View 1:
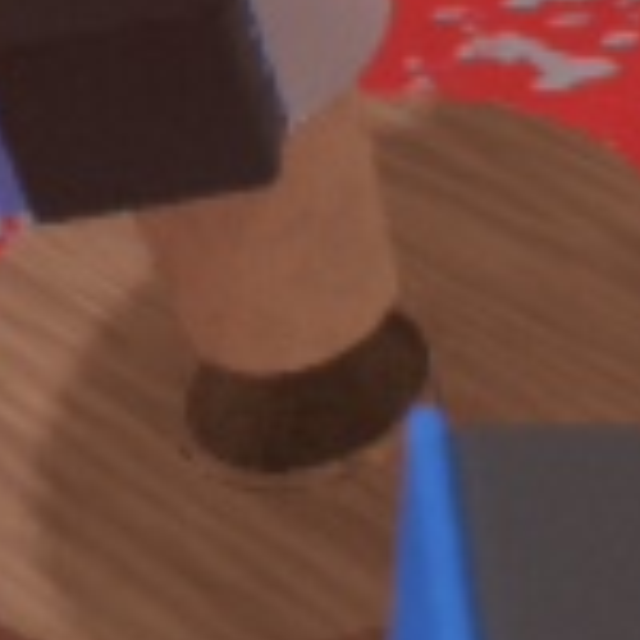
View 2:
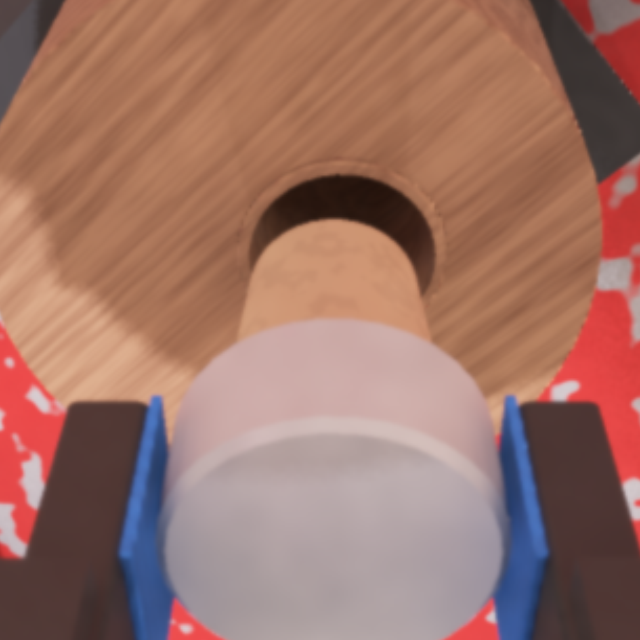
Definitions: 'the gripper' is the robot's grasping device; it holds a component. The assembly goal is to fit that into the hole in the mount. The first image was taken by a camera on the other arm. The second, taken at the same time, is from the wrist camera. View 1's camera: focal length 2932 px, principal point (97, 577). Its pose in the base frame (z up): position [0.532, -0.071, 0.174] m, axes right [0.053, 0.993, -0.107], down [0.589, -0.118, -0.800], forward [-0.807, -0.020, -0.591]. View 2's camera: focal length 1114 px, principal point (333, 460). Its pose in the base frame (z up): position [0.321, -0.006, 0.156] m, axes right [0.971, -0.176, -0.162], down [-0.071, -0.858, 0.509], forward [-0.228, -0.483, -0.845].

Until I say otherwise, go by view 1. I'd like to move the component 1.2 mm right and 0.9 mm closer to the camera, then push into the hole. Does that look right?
No. That move goes the wrong way. Move the component 1.2 mm left and 0.9 mm closer to the camera. Then slide it straight in.
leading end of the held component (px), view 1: (290, 298)
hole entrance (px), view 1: (306, 383)
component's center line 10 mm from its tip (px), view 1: (264, 219)
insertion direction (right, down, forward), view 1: [0.29, 0.68, 0.67]
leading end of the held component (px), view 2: (333, 294)
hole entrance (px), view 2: (342, 259)
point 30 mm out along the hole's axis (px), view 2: (343, 399)
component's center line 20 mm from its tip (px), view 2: (333, 392)
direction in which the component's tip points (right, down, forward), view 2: [0.00, -0.66, 0.75]
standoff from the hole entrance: 9.9 mm
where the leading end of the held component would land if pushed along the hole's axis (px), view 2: (333, 253)
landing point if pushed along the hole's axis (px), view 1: (315, 373)
